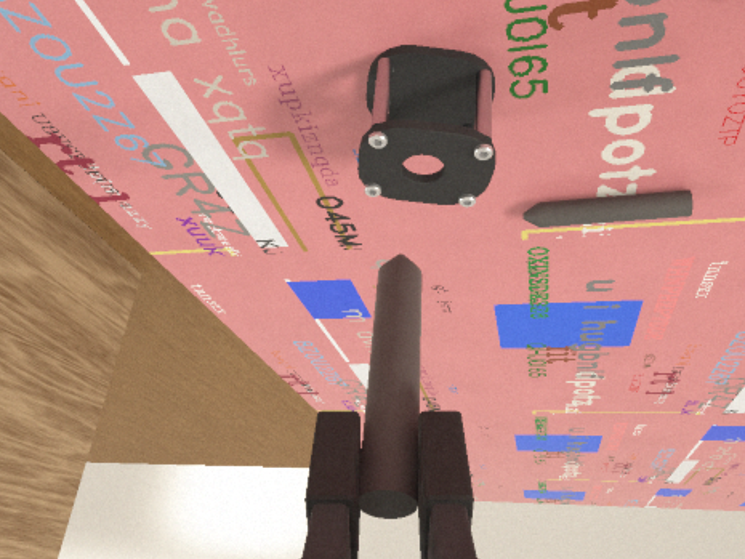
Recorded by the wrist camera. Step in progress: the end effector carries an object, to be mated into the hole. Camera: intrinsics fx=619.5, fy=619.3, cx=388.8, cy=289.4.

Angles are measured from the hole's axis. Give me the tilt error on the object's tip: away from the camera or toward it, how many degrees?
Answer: Away from the camera, 18°
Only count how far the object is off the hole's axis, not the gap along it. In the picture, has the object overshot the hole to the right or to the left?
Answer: It has overshot to the left.
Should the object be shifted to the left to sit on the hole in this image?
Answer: No
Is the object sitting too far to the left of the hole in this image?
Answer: Yes
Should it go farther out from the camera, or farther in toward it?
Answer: Farther out from the camera, 21.9 mm.
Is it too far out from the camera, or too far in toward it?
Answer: Too far in toward the camera, 21.9 mm.
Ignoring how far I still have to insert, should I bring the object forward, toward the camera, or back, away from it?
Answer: I should bring it back.
